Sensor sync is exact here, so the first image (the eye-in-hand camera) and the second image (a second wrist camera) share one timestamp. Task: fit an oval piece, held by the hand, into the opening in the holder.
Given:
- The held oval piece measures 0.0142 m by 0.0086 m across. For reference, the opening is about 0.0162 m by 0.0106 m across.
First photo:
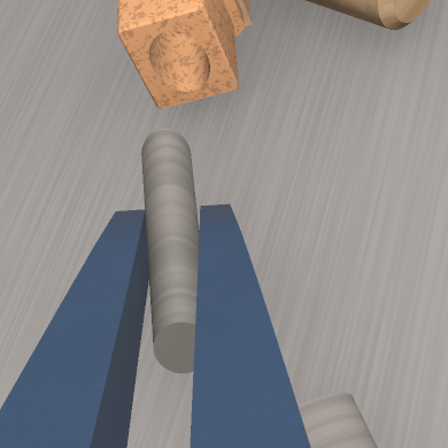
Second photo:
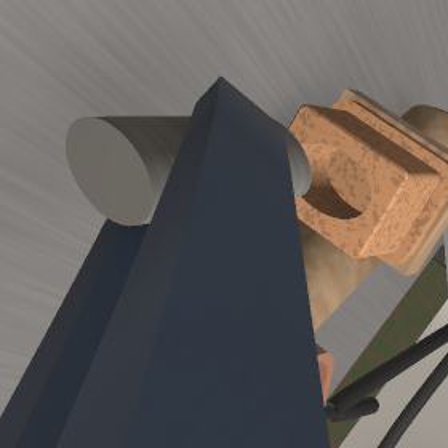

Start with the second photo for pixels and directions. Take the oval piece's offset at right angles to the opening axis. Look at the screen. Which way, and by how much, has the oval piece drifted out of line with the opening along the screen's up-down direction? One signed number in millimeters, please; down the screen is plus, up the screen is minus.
-3.4 mm

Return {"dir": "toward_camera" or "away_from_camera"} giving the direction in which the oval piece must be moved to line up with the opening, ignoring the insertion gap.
{"dir": "away_from_camera"}

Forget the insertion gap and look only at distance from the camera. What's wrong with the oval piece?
Too close to the camera.

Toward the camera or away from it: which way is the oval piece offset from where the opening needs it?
Toward

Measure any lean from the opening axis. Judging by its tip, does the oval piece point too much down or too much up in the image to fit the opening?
up

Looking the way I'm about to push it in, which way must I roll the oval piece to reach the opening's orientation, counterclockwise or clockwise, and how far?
Counterclockwise, 15°.
